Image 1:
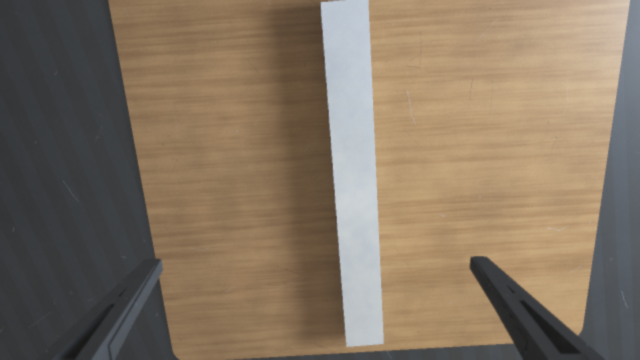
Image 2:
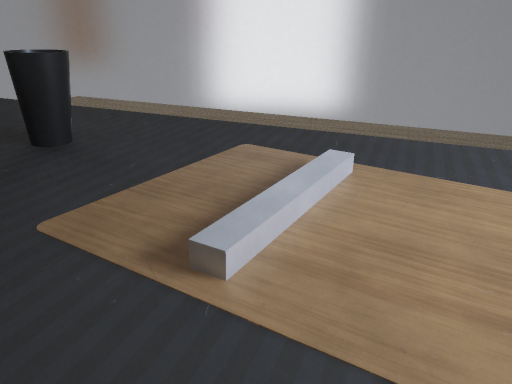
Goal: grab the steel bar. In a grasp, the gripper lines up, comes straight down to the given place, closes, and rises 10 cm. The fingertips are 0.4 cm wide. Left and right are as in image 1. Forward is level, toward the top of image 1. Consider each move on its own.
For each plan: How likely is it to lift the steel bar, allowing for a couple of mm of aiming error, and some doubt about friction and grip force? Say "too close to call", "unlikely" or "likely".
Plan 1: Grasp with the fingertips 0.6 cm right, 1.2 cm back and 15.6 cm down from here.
too close to call
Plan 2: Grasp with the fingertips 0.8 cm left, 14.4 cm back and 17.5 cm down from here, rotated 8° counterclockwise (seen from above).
unlikely
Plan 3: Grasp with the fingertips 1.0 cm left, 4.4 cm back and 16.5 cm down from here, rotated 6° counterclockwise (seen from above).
unlikely
